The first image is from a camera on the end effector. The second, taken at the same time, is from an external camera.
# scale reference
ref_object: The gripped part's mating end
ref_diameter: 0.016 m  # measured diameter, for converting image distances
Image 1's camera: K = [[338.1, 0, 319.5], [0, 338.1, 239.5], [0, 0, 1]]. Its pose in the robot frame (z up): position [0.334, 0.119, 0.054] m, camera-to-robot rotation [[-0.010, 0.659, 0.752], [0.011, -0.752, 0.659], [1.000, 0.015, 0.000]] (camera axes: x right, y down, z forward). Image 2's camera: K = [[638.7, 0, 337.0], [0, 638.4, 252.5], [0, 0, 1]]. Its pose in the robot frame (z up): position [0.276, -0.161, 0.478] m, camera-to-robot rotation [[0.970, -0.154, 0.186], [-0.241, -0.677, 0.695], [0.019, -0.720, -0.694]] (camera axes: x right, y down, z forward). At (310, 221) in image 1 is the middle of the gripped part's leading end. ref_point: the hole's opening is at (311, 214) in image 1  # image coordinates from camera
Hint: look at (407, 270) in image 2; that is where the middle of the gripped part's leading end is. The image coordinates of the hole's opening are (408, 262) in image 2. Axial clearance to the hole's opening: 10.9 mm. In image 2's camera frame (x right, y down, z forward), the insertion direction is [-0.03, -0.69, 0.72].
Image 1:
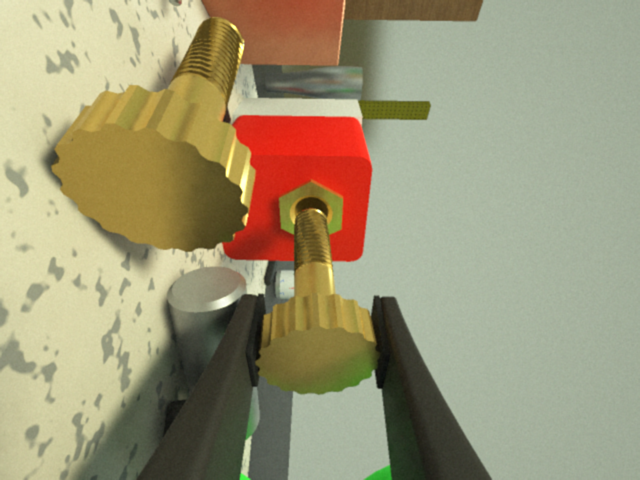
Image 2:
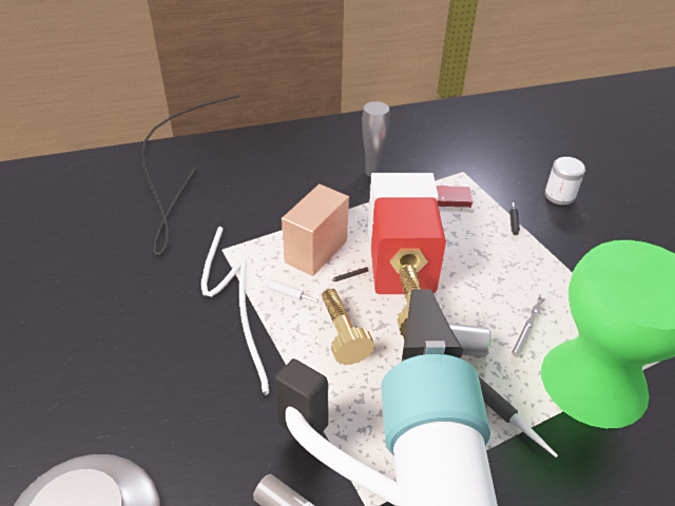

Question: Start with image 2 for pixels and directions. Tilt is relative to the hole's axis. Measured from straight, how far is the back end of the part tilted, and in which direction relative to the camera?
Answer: 3°, toward the camera

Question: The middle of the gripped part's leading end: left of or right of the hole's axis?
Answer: left

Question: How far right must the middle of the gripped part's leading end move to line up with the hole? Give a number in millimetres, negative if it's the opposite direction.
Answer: 2.7

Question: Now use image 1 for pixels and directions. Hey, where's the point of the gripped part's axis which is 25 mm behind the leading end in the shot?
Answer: (312, 256)

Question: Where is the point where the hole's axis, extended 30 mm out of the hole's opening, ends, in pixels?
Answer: (309, 251)

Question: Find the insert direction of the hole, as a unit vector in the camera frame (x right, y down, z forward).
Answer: [0.01, -0.60, 0.80]

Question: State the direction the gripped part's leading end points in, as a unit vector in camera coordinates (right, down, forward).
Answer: [-0.05, -0.63, 0.77]

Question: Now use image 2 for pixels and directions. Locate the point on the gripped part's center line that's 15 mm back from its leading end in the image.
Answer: (409, 280)

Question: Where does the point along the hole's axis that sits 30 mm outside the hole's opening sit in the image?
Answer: (412, 285)

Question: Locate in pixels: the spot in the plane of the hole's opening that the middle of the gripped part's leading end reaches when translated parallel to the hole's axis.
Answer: (405, 262)

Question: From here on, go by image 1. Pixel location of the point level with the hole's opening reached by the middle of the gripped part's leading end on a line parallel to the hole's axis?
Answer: (311, 209)
